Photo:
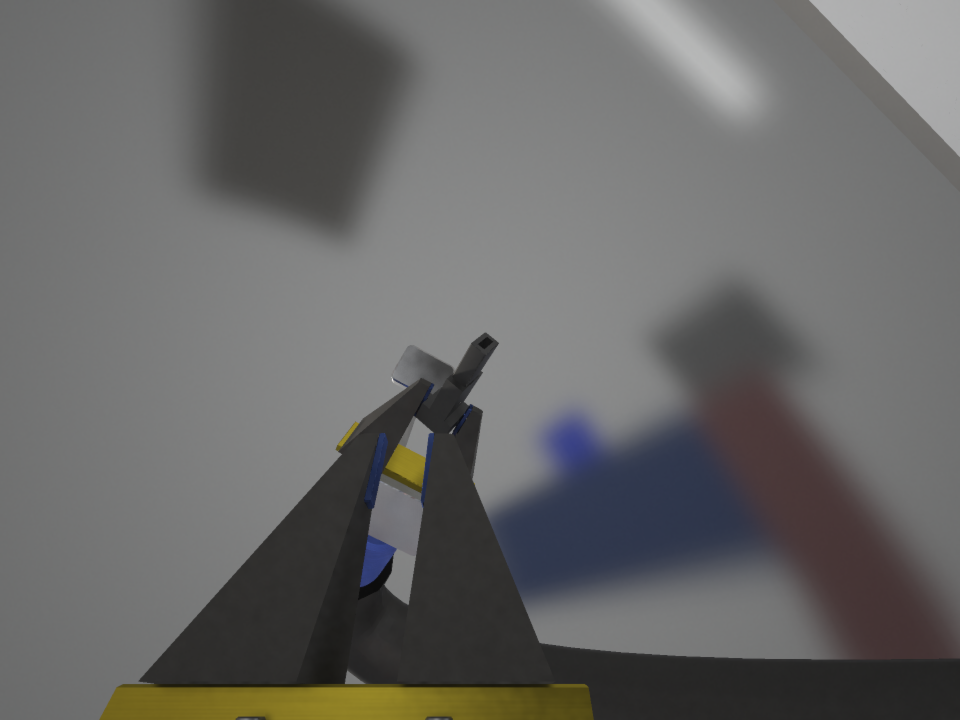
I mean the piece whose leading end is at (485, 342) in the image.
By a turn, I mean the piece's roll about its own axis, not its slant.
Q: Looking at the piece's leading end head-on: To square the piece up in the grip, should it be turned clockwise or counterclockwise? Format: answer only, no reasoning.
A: counterclockwise
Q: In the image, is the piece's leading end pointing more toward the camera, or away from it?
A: toward
